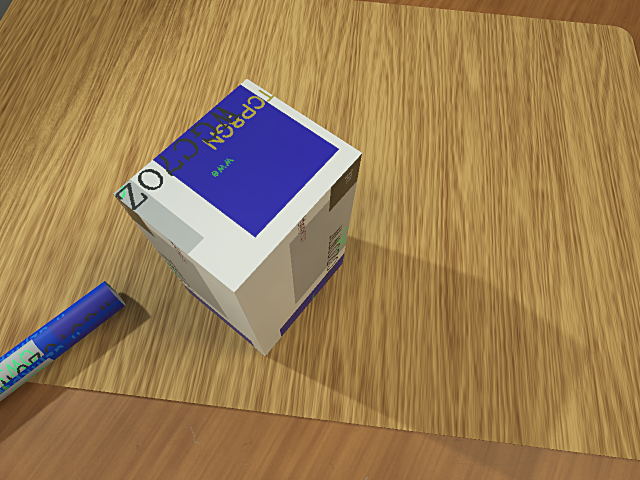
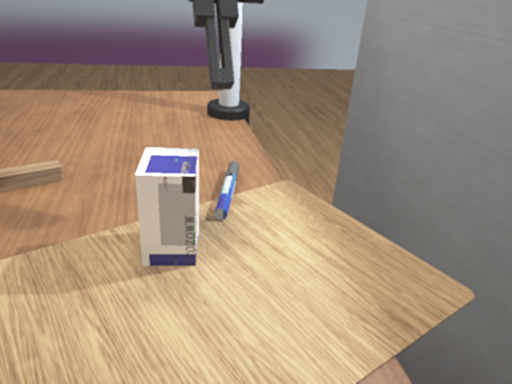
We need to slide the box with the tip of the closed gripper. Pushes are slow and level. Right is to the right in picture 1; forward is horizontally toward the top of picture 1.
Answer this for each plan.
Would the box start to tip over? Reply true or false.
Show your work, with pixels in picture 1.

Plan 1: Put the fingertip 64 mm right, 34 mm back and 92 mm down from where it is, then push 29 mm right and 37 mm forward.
Center of mass: [257, 237]
Path: [170, 397] to [261, 295]
The push is 60 mm up, and the edge of the base is 35 mm past the center of mass.
Tipping takes table friction over about 0.6, and most tables have less.
Answer: false
